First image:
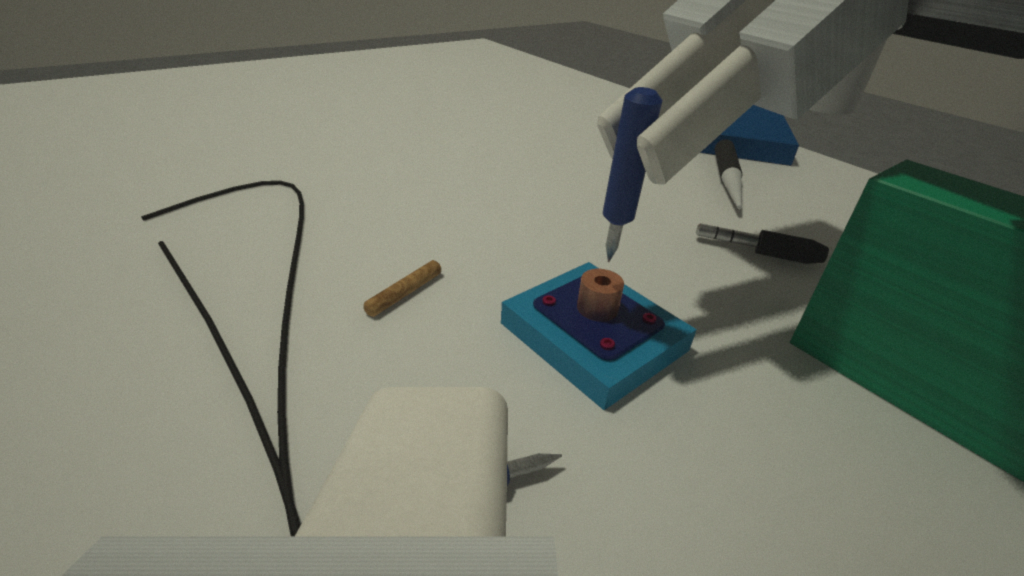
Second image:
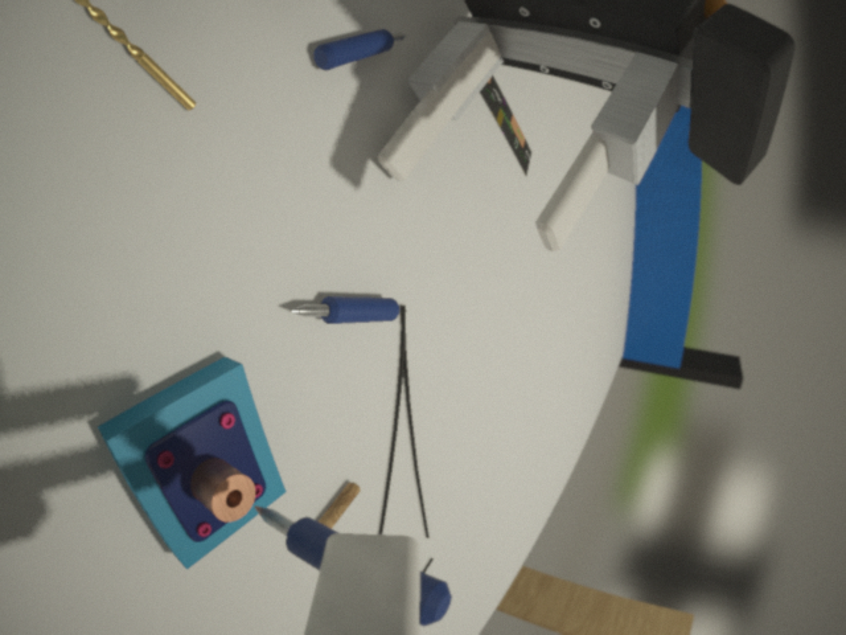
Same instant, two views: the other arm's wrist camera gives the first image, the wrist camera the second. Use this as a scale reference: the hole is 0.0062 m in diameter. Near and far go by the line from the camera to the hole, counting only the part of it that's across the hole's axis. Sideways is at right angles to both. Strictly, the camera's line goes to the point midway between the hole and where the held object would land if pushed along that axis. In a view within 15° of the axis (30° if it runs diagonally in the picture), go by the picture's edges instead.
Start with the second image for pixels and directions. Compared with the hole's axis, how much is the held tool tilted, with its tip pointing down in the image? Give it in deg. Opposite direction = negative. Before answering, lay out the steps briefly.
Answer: Tip at (255, 506)
50 mm back along its center line: (406, 591)
If it were straight, that would be at (403, 600)
The difference has a component of 9.5 px up in the image
At about 4.57 px/mm, that's 9.5 / 4.57 = 2.1 mm
Its back end leans asin(2.1 / 50) = 2° that way, so its tip points down in the image
So: 2
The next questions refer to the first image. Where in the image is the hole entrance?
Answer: (602, 280)
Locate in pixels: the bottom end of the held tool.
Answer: (608, 261)
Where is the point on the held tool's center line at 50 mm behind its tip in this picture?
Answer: (638, 122)
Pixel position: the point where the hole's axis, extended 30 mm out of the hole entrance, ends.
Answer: (616, 206)
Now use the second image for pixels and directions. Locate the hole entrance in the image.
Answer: (234, 498)
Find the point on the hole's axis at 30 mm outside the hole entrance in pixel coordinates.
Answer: (302, 549)
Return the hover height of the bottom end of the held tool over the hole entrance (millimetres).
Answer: 9.8 mm
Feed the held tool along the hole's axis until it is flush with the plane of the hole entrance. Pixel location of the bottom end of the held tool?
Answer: (235, 491)
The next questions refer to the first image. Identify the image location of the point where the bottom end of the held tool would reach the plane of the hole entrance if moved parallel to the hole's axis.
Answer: (604, 284)
